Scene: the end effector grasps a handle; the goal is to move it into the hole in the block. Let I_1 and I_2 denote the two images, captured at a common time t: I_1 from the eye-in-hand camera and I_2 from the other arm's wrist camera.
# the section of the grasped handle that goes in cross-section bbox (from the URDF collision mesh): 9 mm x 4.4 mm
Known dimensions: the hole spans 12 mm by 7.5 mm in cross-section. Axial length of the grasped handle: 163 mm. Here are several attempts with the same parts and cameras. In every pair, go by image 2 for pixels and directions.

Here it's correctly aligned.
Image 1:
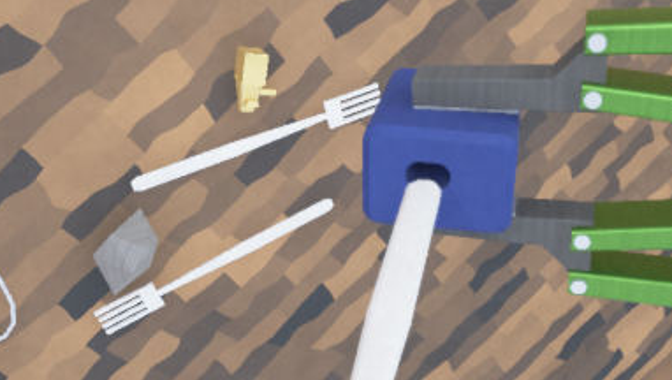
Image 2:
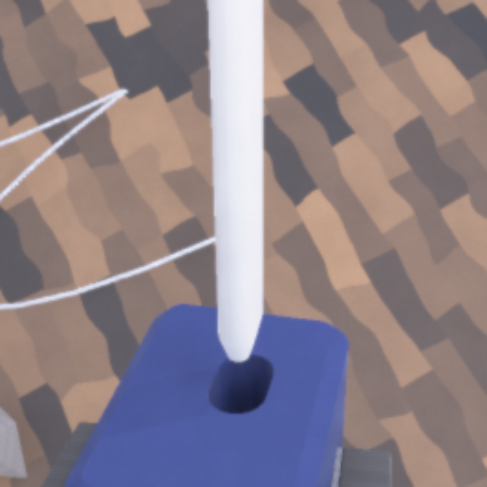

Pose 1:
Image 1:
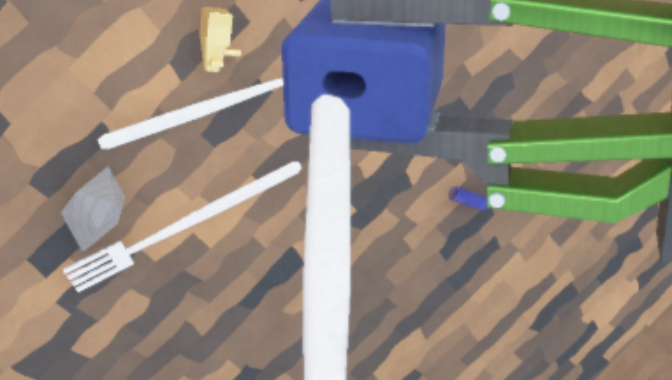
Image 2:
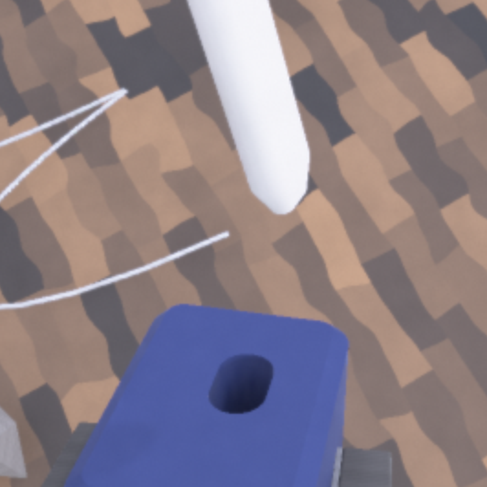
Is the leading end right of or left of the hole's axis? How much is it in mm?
6 mm right

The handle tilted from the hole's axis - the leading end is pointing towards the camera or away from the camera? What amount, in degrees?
8° away

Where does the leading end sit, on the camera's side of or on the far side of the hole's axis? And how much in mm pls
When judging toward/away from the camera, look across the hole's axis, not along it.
4 mm to the camera's side

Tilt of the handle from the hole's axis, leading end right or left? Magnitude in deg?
14° right

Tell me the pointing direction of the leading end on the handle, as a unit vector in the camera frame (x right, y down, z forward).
[0.18, 0.75, 0.64]

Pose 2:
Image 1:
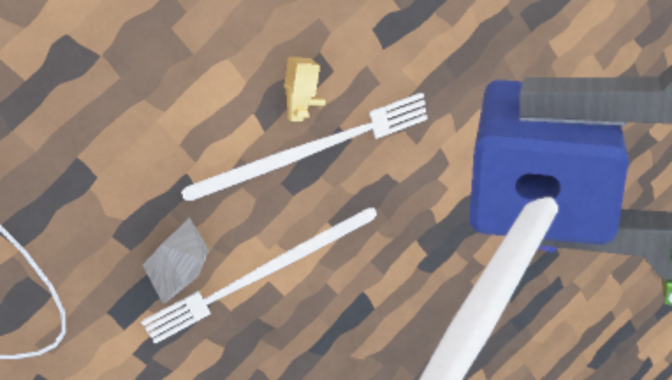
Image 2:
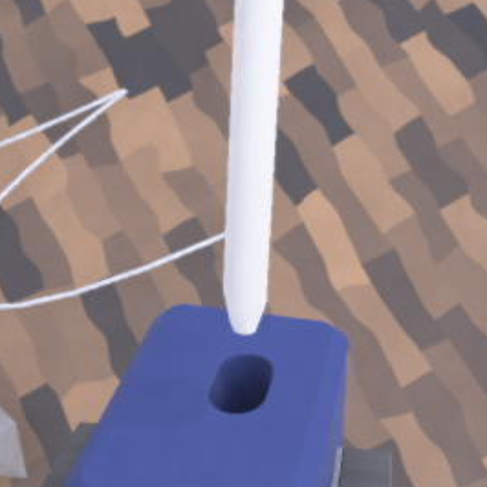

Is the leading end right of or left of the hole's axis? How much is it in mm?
0 mm

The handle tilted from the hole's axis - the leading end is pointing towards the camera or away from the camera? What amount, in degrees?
13° towards

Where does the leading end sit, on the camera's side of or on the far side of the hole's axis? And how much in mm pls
2 mm to the camera's side

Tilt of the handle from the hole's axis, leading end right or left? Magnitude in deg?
3° left

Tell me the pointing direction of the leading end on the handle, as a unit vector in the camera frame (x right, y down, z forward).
[-0.08, 0.95, 0.30]

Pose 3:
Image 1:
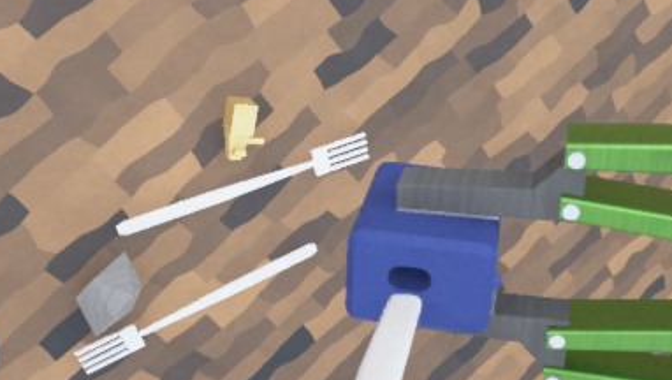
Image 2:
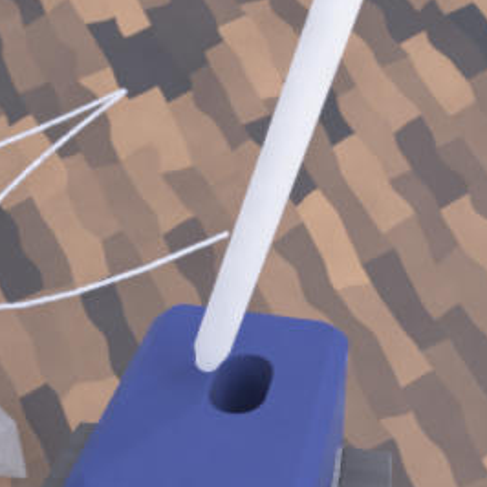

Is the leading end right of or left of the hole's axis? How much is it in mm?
4 mm left

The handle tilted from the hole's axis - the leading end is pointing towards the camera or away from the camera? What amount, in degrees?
6° away

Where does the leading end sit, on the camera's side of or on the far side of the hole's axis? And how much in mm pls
1 mm to the far side

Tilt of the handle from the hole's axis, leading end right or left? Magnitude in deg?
16° left

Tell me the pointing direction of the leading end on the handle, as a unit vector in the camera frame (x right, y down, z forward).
[-0.34, 0.77, 0.54]

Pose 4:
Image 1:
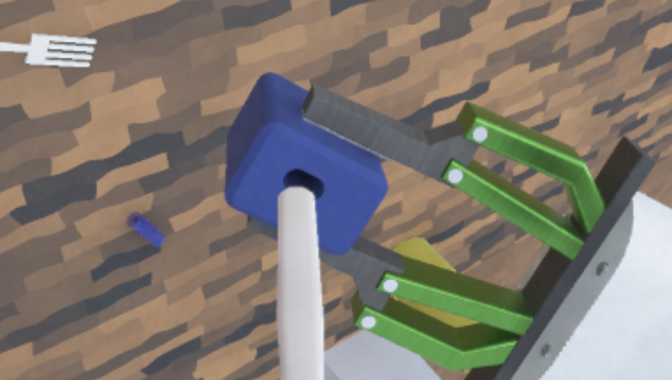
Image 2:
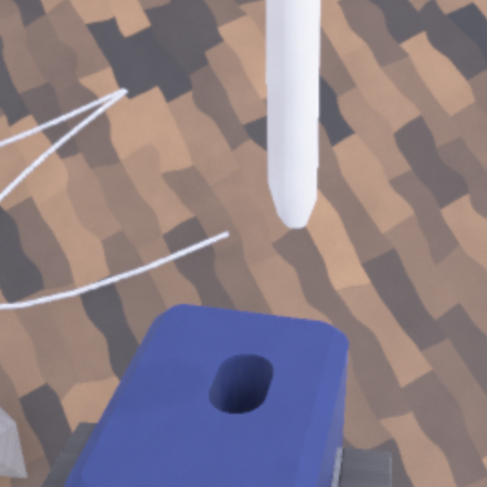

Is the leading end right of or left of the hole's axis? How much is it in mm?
6 mm right

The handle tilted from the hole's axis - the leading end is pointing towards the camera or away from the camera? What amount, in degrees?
2° towards

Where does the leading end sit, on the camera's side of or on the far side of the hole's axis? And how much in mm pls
5 mm to the far side

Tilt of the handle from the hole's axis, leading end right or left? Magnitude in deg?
1° right

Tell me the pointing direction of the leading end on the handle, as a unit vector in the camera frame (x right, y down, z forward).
[-0.04, 0.87, 0.49]

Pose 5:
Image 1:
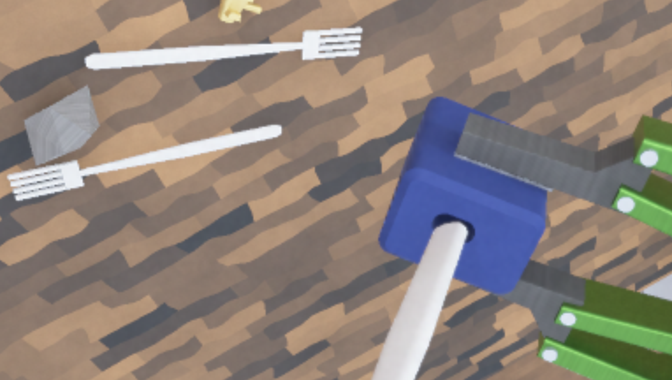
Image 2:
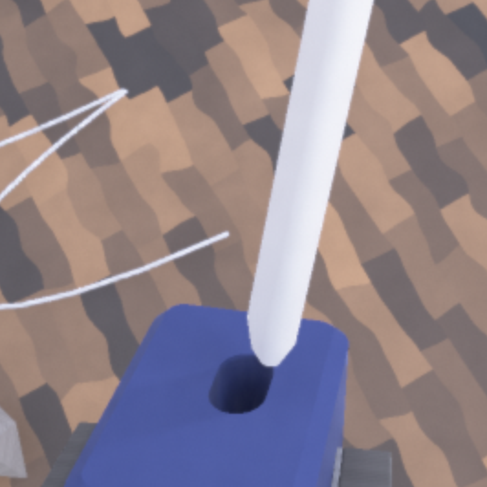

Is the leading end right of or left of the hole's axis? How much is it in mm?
3 mm right

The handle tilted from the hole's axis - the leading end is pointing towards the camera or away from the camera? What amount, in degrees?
3° towards

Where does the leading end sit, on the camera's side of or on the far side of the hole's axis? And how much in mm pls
0 mm

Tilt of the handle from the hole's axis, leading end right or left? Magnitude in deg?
10° left

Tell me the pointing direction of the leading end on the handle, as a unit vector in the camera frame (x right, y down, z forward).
[-0.22, 0.87, 0.45]
